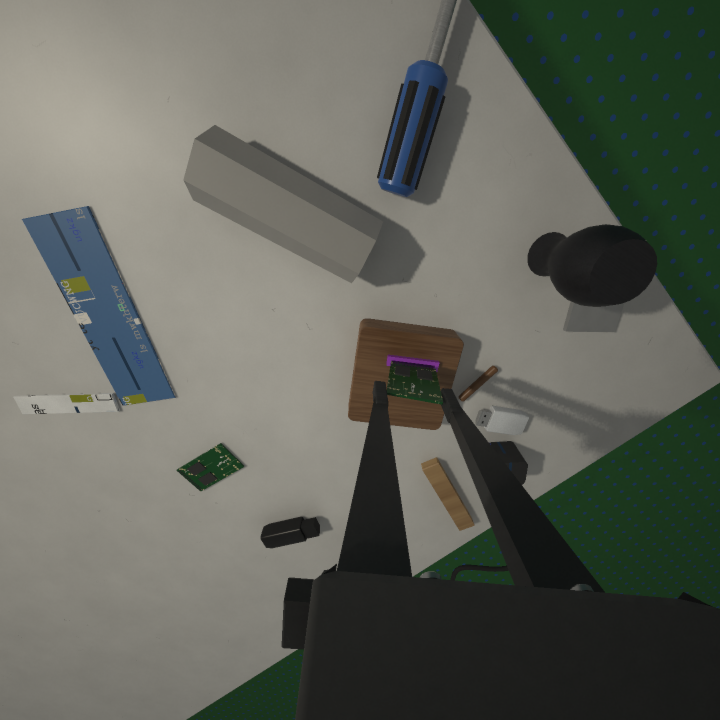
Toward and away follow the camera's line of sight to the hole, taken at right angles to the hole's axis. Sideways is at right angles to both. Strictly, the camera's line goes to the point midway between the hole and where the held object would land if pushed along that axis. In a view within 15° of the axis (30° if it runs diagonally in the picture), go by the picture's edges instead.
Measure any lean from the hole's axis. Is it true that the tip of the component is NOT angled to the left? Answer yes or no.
yes
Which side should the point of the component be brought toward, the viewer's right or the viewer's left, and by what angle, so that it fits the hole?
The viewer's left, 5°
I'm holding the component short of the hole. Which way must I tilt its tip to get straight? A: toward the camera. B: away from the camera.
A
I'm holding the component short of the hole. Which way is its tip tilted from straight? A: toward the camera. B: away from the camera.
B
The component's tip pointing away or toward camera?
away
